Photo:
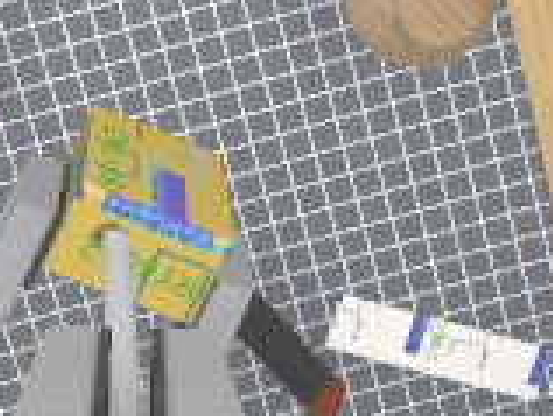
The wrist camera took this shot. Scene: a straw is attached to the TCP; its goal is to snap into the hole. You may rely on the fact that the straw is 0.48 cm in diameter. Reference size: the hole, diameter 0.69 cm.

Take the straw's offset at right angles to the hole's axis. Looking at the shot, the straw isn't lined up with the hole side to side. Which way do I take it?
Left
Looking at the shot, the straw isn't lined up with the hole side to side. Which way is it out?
Right
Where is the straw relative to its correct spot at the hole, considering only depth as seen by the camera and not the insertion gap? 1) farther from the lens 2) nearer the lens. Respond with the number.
2
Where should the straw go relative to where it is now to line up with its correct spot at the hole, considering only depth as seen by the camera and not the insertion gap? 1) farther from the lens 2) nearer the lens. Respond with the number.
1
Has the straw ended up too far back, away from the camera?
No
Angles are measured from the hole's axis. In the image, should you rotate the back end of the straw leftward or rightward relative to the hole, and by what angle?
Leftward, 4°
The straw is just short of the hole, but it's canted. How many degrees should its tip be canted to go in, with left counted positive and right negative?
-4°
